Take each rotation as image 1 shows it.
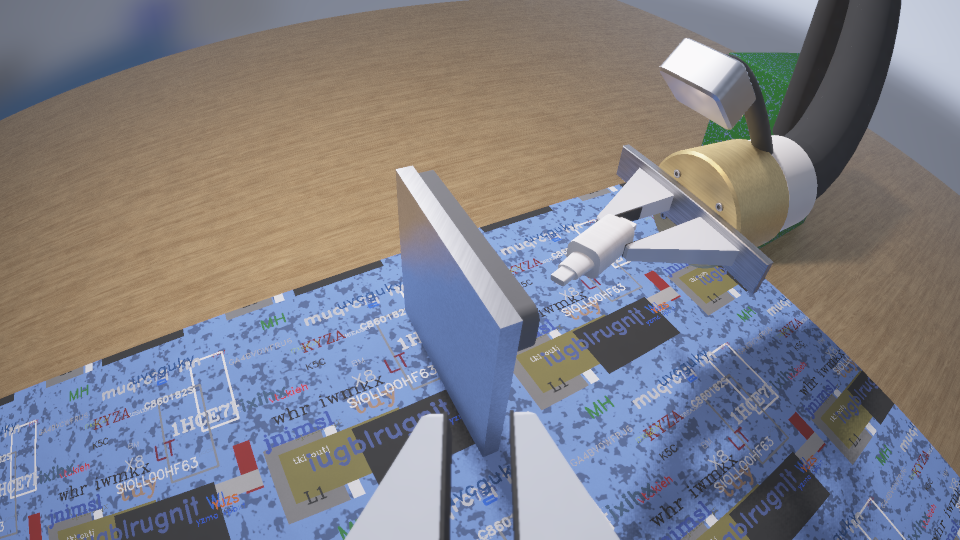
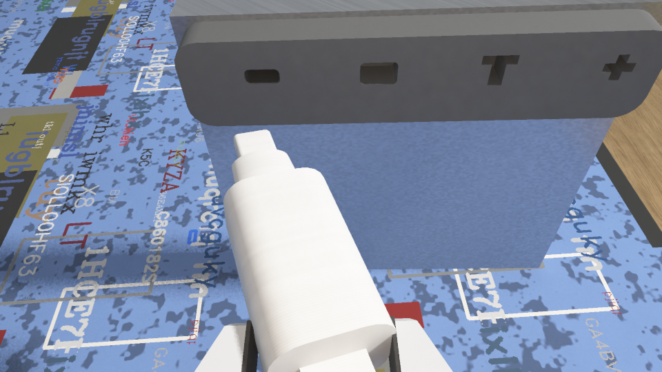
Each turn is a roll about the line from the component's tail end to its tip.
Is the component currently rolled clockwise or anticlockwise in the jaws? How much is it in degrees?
anticlockwise, 5.9 degrees
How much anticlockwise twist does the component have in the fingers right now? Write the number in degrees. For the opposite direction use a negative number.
5.9
